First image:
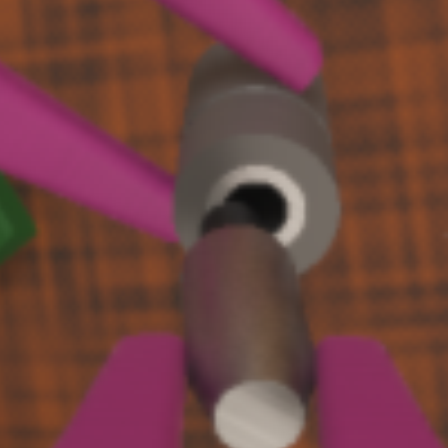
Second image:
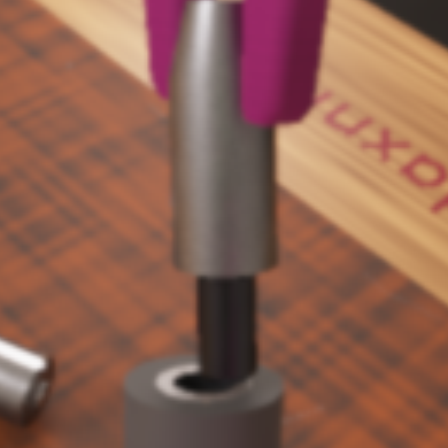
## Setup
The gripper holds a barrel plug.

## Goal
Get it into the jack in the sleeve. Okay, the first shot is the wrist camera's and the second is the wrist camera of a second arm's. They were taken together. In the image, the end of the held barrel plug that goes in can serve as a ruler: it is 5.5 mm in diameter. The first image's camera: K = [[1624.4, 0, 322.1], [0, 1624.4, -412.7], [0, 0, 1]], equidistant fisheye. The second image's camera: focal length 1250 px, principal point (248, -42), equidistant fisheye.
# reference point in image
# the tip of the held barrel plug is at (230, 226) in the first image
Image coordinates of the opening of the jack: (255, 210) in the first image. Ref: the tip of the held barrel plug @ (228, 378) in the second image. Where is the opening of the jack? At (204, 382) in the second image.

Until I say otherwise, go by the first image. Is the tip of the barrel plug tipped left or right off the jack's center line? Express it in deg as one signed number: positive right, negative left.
-4.2

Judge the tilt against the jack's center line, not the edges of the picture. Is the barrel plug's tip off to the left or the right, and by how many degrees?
The left, 4.2°

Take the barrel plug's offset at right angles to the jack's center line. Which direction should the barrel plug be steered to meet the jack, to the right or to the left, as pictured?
It should be steered to the right.

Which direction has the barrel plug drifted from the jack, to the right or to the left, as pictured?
It has drifted to the left.

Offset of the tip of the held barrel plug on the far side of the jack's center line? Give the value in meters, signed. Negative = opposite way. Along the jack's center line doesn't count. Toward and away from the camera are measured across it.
0.0012

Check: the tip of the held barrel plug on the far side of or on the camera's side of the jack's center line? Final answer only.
Far side
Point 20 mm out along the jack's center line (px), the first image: (255, 306)
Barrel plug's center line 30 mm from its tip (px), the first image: (254, 384)
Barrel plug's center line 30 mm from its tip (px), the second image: (221, 56)
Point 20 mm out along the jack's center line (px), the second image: (207, 176)
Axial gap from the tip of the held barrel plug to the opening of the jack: 0.0010 m
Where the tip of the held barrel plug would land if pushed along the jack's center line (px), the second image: (228, 388)
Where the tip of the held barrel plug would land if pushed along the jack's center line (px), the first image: (230, 222)
